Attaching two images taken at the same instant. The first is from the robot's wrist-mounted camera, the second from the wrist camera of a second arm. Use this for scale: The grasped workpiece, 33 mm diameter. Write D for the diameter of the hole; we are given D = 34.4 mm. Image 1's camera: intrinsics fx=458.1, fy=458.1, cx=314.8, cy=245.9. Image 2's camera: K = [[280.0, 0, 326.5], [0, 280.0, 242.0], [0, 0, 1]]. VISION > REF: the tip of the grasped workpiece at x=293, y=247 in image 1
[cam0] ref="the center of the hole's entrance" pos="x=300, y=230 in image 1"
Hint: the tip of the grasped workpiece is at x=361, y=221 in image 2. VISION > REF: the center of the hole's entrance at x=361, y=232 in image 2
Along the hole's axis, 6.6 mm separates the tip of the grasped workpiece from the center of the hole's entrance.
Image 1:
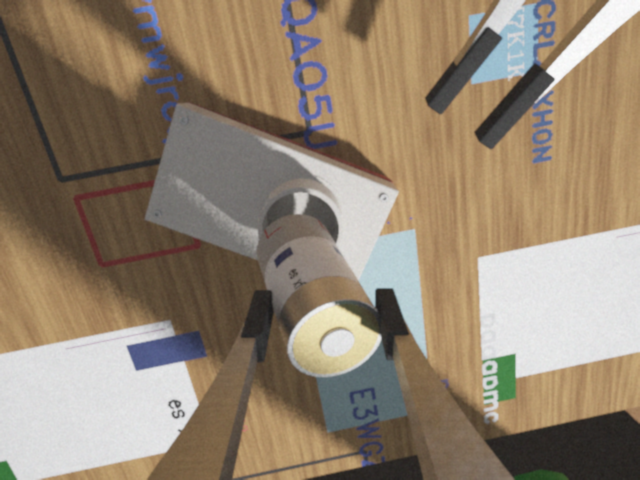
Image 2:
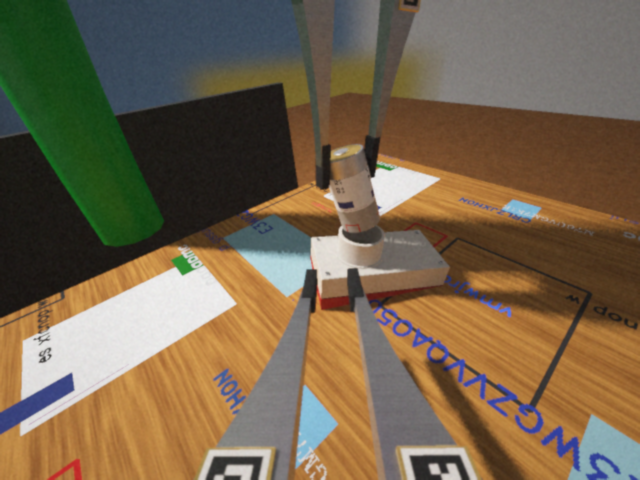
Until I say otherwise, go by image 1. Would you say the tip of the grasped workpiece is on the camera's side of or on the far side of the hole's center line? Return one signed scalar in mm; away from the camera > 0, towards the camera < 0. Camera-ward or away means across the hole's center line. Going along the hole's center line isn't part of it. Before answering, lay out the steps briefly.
Image 1: leading end at x=293, y=247, hole at x=300, y=230
Image 2: leading end at x=361, y=221, hole at x=361, y=232
Let g be the gap along the axis, d the offset away from image 1's camera, and s the offset to the right in image 1
s ≈ -1.9 mm
In image 1 it looks 7.8 mm out along the axis: 0.29 g + 0.96 d + 0.02 s = 7.8
In image 2 it looks 9.0 mm out along the axis: 0.84 g + 0.45 d - 0.3 s = 9.0
Solving: g = 6.8 mm, d = 6.1 mm
=> 6.1
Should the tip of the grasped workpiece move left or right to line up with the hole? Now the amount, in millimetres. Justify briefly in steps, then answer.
Leading end at x=293, y=247, hole at x=300, y=230
Gap along the axis ≈ 6.6 mm
Pushed straight in, it lands at x=294, y=242
Its miss has a component of 4.3 px left
Scale that way ≈ 2.23 px/mm
Offset = 4.3 / 2.23 = 1.9 mm
=> 1.9 mm right
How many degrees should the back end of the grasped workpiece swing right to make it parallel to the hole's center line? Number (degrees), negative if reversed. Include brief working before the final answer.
Leading end at x=293, y=247
50 mm back along its center line: x=327, y=319
If it were straight, that would be at x=286, y=296
The difference has a component of 44.5 px right
At about 2.93 px/mm, that's 44.5 / 2.93 = 15.2 mm
Its back end leans asin(15.2 / 50) = 18° that way, so its leading end points left
=> -18
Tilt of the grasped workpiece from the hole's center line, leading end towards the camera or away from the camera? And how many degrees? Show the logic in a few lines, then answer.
Leading end at x=293, y=247
50 mm back along its center line: x=327, y=319
If it were straight, that would be at x=286, y=296
The difference has a component of 21.9 px away from the camera
At about 2.65 px/mm, that's 21.9 / 2.65 = 8.3 mm
Its back end leans asin(8.3 / 50) = 10° that way, so its leading end points towards the camera
=> 10° towards
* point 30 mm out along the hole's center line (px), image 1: x=297, y=252
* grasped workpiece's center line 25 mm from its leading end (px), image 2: x=353, y=195
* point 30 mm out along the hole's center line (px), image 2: x=366, y=200
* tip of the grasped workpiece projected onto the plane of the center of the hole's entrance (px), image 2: x=360, y=228
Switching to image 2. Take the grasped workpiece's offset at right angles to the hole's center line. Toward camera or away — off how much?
6.2 mm away from the camera.
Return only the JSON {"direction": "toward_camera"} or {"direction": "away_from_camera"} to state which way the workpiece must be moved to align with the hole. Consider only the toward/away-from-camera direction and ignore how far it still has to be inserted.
{"direction": "toward_camera"}
